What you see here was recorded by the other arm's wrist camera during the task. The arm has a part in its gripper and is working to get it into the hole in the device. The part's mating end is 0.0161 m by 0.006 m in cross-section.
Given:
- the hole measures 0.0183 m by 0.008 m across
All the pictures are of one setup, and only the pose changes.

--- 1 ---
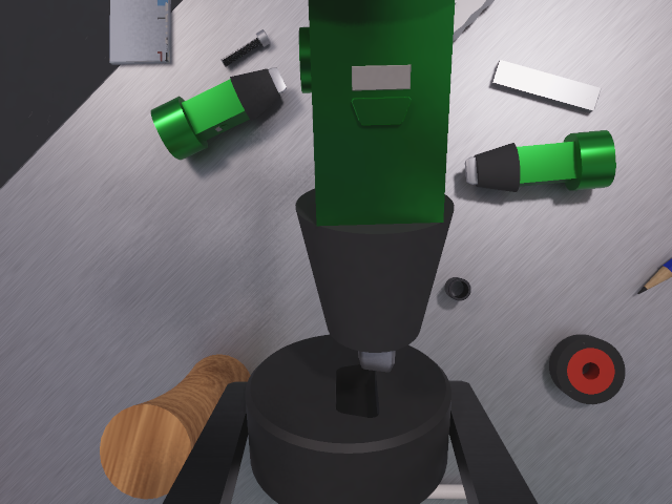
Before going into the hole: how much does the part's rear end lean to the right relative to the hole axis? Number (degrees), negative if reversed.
0

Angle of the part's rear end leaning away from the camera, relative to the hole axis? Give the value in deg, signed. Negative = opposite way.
-2

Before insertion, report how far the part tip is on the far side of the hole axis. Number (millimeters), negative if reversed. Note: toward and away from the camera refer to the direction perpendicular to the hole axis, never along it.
-3

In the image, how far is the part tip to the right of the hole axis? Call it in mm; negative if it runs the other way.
3

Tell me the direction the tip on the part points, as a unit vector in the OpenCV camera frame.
[0.02, 0.93, 0.38]

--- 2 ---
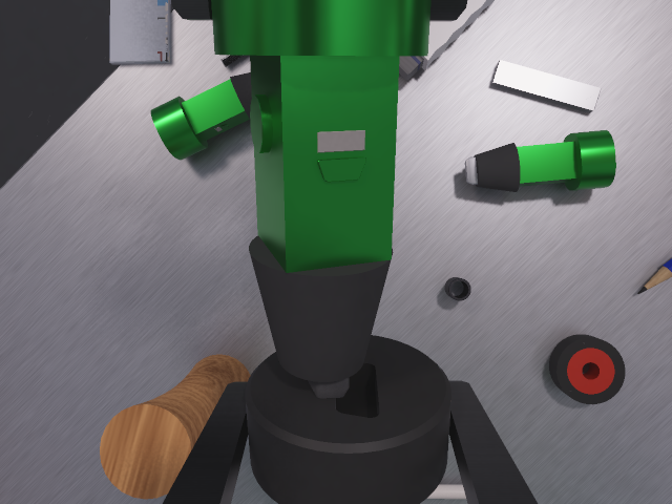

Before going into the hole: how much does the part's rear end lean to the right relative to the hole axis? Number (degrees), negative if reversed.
1

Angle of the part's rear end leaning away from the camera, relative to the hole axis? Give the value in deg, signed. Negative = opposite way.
0

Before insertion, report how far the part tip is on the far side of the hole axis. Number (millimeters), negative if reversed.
3

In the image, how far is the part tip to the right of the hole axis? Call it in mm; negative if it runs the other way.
-7

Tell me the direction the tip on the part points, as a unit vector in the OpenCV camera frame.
[-0.01, 0.94, 0.33]

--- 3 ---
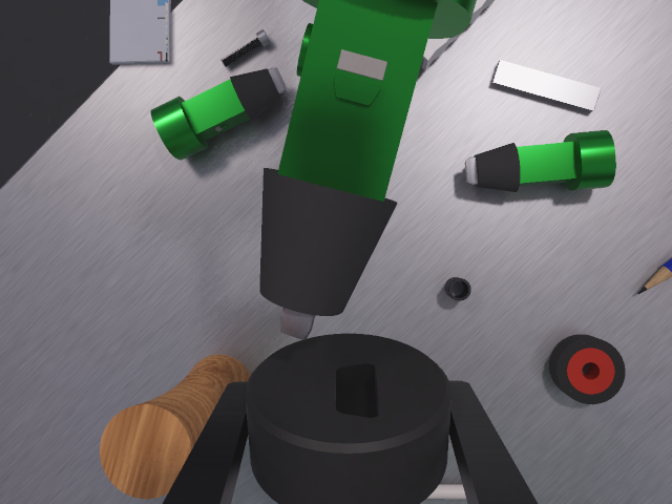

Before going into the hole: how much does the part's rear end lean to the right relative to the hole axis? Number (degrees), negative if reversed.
16

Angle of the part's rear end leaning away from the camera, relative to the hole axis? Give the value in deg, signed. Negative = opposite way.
10

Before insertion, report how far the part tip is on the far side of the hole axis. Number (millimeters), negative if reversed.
4

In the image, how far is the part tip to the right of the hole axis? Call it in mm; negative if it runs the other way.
-12

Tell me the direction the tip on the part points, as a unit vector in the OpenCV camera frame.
[-0.25, 0.96, 0.15]

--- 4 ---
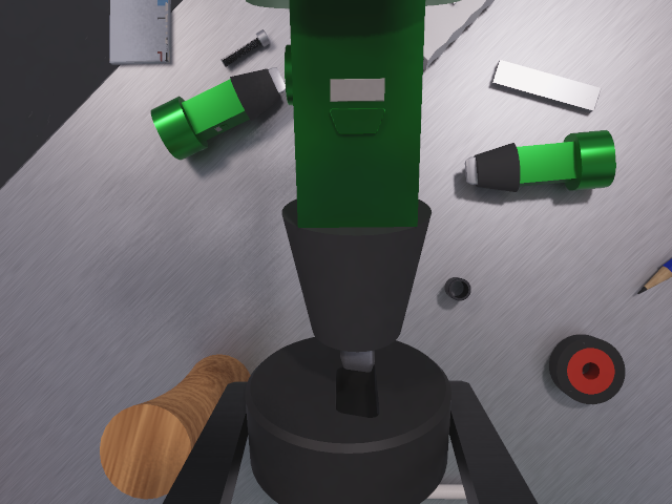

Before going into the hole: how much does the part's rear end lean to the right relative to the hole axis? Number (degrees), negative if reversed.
0

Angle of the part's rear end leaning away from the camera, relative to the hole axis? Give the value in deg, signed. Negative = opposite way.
0

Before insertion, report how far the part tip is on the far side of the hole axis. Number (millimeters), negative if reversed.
0

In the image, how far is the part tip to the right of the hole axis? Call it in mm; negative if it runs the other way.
0

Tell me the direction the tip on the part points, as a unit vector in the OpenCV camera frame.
[0.01, 0.94, 0.34]

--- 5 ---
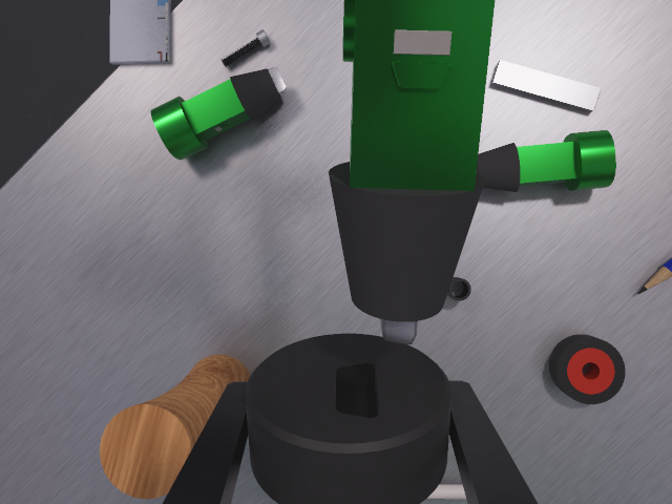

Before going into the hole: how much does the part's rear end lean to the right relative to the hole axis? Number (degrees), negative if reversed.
2

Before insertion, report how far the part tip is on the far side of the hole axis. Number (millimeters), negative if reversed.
-1

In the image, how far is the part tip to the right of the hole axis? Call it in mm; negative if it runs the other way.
7

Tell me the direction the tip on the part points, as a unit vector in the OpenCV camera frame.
[-0.02, 0.94, 0.34]

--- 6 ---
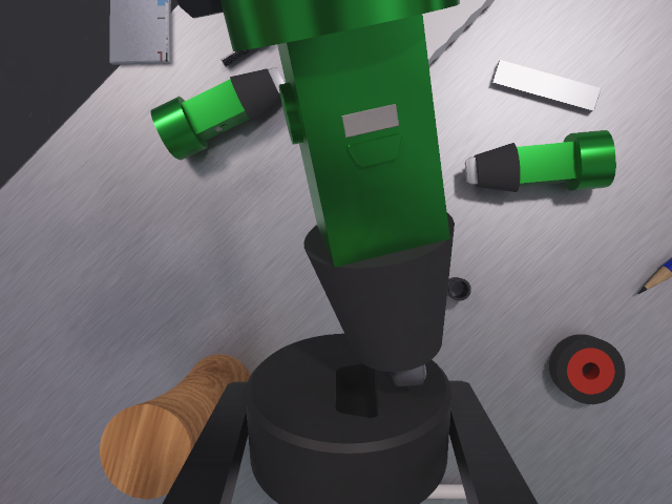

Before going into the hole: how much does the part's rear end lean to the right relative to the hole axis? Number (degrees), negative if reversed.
-10

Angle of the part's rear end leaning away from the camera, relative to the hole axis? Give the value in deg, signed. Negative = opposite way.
-4

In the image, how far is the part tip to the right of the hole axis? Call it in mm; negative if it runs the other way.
8

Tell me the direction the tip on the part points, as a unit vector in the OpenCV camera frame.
[0.19, 0.90, 0.38]

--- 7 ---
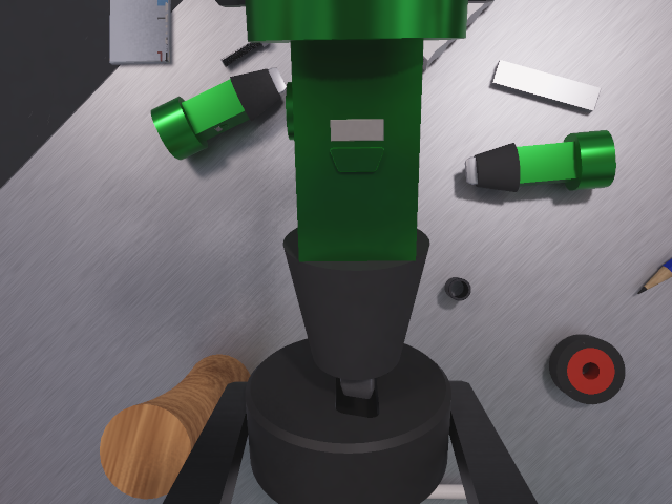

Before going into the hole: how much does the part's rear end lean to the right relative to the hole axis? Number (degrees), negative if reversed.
0

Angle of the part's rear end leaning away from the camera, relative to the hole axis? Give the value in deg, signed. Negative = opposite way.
0

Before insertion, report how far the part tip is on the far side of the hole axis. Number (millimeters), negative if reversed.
0

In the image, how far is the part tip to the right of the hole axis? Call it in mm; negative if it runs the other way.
0

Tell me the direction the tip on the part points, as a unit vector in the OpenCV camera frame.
[0.01, 0.94, 0.34]

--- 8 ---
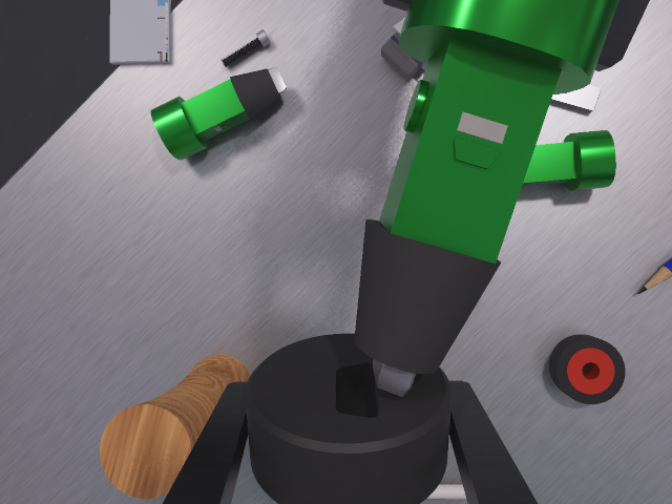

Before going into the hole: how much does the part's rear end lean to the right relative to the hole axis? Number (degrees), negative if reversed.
16

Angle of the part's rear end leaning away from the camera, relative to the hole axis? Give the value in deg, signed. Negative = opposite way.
12

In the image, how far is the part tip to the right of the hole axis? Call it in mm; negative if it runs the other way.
6

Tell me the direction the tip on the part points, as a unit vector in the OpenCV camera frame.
[-0.28, 0.95, 0.14]
